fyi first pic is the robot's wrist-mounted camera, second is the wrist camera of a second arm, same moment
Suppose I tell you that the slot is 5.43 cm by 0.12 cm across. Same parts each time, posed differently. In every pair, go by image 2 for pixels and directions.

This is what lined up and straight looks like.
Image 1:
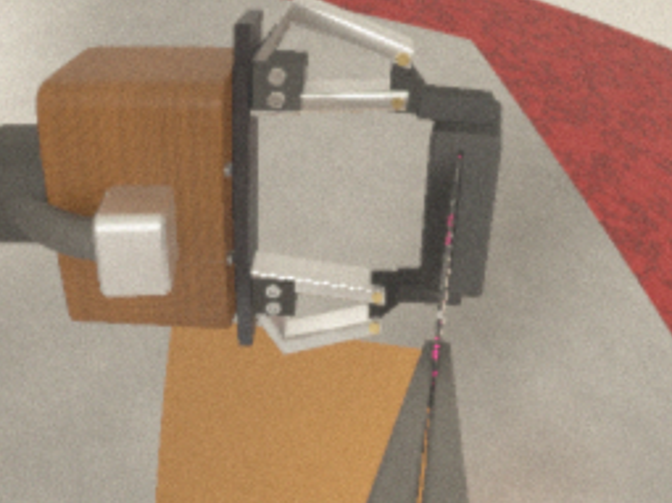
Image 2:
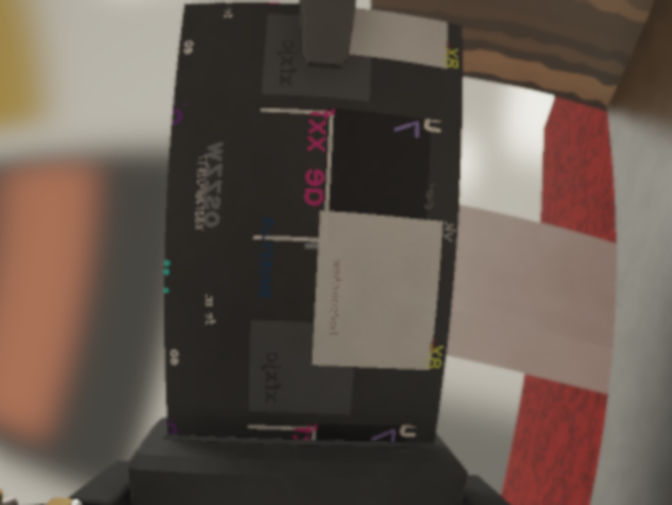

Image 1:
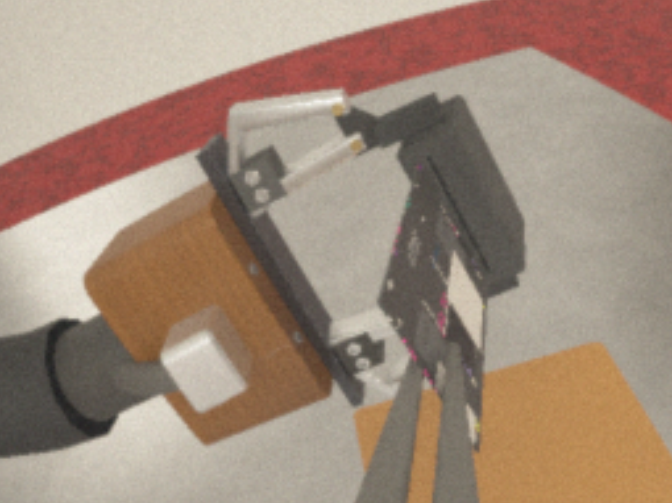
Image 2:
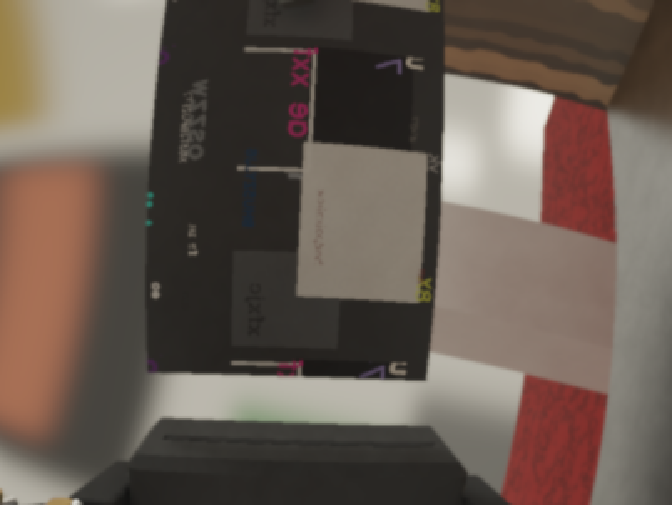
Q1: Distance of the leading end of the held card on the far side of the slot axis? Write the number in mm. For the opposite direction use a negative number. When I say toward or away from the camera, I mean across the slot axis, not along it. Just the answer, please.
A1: -0.1
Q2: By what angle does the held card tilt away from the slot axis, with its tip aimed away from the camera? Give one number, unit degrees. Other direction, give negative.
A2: -0.1
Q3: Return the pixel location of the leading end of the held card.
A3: (288, 376)

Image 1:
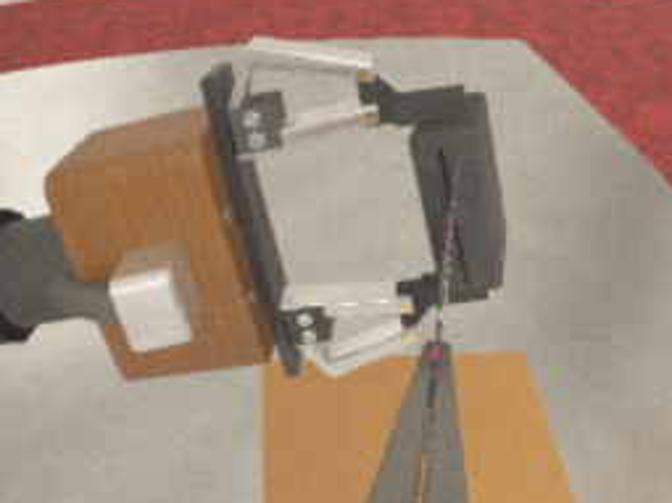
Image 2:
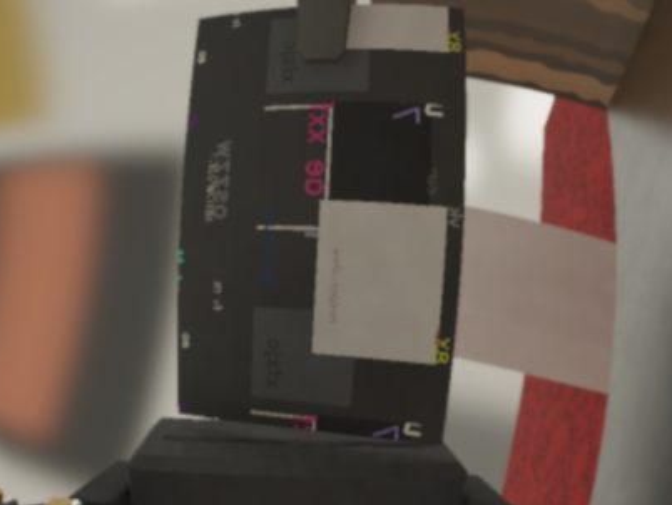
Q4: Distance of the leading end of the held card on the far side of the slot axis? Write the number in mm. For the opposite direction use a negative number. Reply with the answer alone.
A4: 0.0
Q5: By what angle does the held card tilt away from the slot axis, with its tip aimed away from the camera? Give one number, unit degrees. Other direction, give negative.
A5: -2.3
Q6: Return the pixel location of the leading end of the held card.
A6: (303, 429)

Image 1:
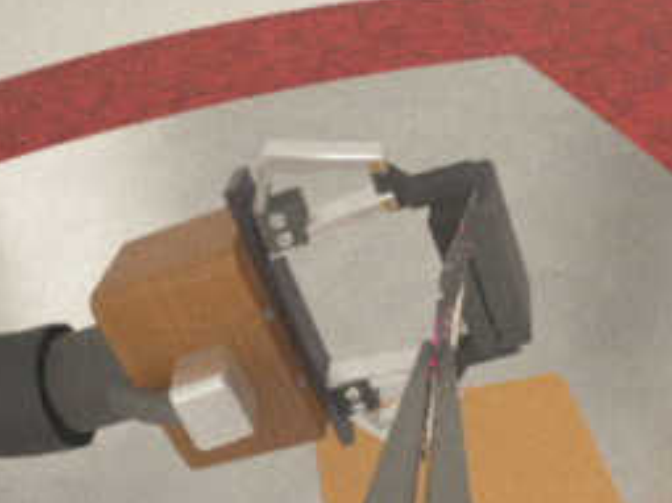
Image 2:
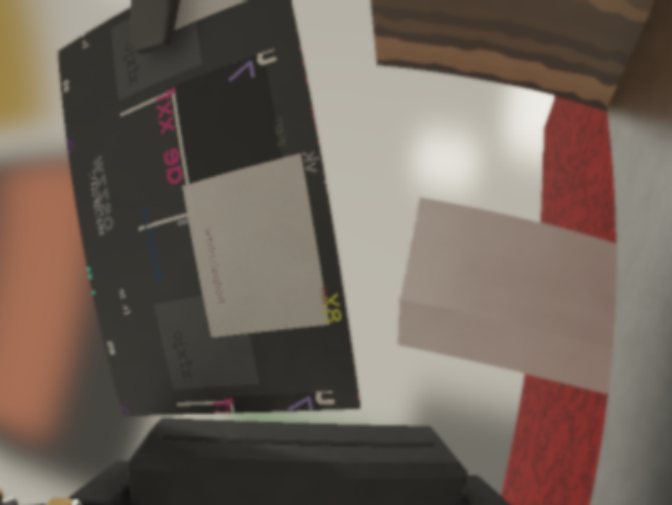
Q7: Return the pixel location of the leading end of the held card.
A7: (225, 413)

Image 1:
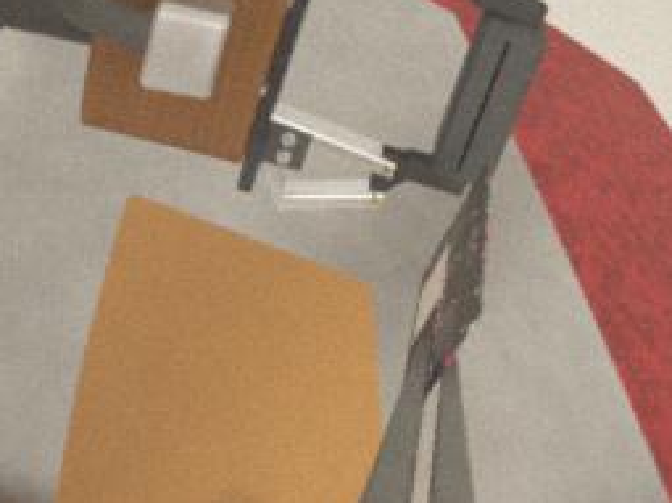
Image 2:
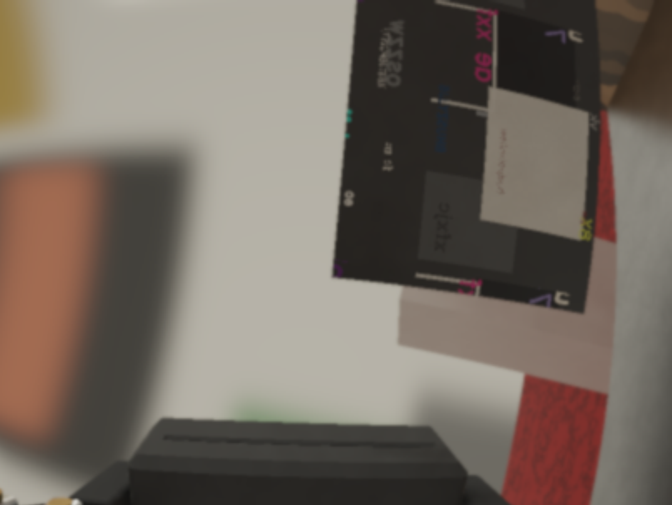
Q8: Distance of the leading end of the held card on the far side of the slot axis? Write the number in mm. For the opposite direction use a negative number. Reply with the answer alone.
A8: 9.4
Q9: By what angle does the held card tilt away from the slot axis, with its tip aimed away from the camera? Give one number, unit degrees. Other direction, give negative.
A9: -0.5
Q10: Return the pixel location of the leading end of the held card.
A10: (466, 294)

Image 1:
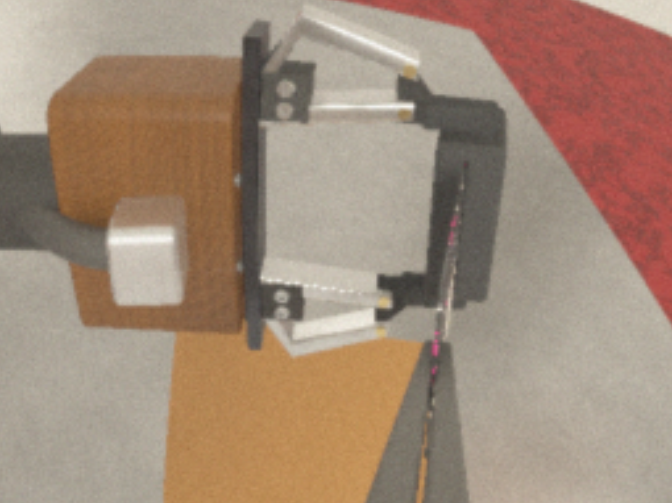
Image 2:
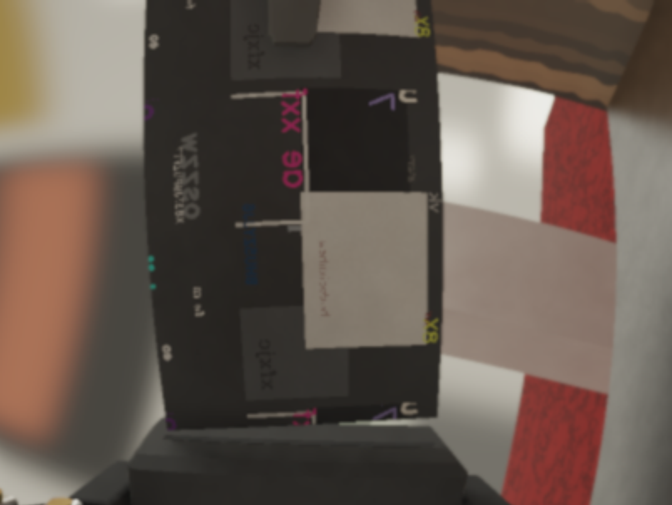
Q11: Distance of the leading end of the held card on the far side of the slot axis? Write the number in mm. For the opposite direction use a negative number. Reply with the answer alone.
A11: 0.0
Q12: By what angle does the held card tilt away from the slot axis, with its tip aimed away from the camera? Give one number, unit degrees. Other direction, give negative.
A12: 1.9
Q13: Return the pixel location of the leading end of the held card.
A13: (303, 424)
